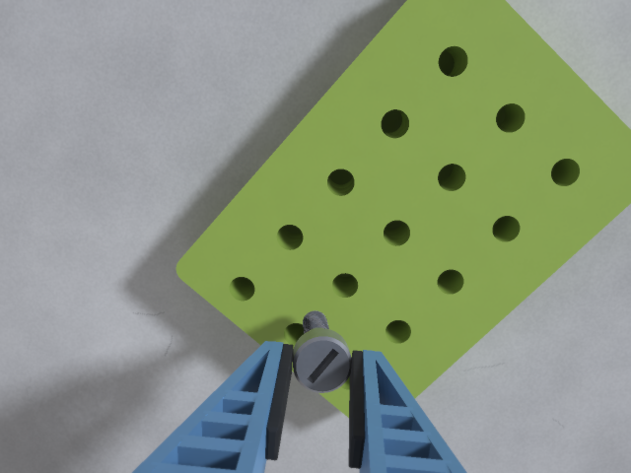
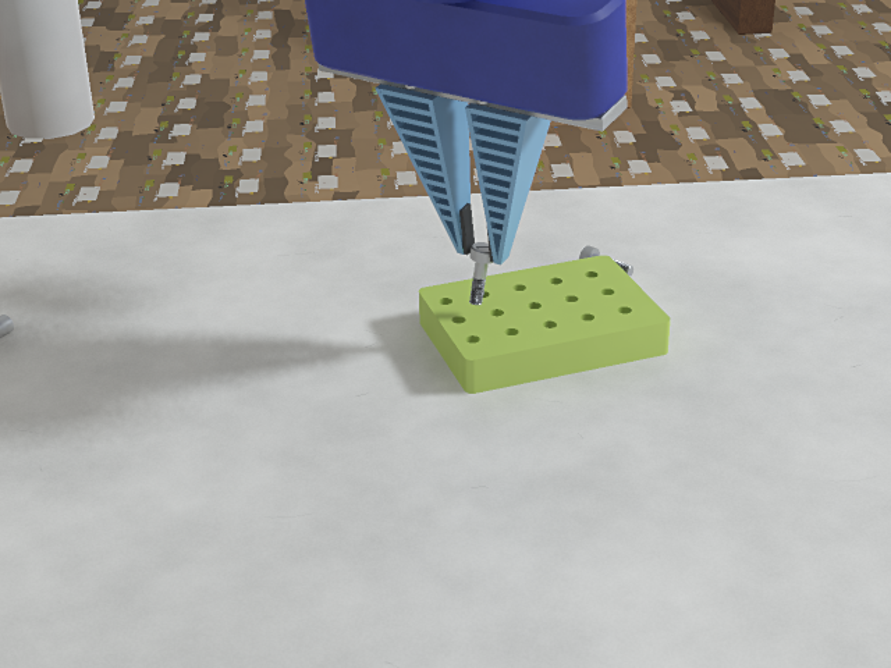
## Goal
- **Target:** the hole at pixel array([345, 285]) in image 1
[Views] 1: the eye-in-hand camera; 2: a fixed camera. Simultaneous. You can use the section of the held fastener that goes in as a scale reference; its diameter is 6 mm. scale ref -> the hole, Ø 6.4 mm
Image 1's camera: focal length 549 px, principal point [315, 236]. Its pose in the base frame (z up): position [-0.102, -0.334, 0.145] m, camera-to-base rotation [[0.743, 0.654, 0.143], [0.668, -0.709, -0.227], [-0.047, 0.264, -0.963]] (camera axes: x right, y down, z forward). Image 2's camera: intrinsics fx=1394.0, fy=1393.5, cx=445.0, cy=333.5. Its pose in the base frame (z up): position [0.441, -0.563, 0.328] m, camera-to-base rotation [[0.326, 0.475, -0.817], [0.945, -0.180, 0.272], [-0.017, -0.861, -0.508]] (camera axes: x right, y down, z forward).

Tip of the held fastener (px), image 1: [314, 322]
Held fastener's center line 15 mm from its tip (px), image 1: [318, 343]
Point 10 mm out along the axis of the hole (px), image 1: [345, 300]
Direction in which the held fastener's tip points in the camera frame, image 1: [-0.06, -0.15, 0.99]
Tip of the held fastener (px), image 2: [475, 302]
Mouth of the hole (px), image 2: [496, 312]
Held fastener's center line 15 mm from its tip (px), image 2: [480, 272]
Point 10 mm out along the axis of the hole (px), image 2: [496, 293]
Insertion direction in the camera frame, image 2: [0.02, 0.86, 0.51]
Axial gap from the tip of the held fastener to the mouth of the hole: 0.68 cm
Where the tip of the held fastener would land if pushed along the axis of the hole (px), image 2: [475, 315]
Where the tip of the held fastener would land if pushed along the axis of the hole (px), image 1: [316, 310]

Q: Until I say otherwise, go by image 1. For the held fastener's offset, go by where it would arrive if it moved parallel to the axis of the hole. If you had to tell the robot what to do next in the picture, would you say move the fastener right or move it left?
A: I'd say move it right.

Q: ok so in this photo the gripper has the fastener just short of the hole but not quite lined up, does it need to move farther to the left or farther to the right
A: farther to the right

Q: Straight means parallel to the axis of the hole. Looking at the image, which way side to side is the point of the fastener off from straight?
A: Left

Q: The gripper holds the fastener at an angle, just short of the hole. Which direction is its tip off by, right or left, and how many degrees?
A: Left, 6 degrees

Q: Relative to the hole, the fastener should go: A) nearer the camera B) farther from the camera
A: A

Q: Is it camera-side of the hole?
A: No.

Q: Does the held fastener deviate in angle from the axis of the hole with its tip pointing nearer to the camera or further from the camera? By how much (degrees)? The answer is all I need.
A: 7° further

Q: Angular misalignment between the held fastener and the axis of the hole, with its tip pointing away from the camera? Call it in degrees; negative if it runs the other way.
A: +7

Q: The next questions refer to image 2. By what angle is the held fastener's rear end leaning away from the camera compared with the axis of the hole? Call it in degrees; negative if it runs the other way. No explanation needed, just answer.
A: +3

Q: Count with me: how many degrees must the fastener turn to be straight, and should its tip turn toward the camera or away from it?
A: 3 degrees, away from the camera.
